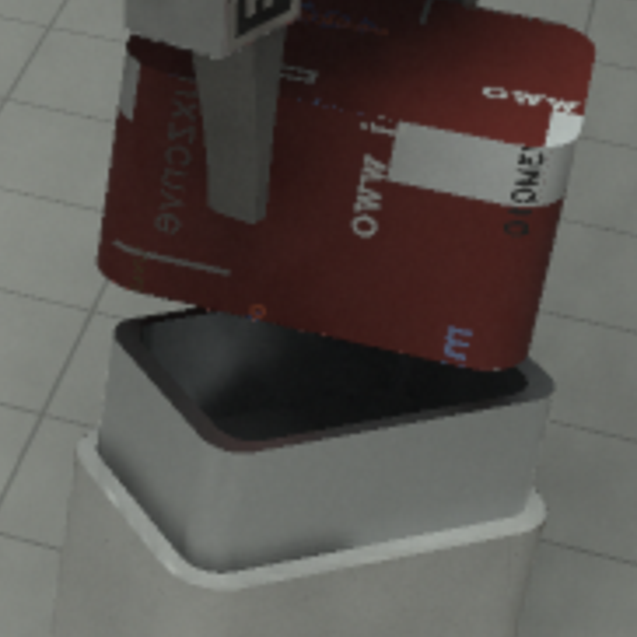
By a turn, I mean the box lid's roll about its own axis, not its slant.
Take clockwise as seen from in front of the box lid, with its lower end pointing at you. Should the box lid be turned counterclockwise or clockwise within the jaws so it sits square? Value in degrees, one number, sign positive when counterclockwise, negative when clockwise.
24

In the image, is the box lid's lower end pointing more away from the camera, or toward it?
away

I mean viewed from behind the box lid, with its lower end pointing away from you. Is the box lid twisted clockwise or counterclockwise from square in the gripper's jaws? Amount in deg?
counterclockwise, 24°

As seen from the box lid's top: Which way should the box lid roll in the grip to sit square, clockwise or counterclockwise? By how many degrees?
clockwise, 24°
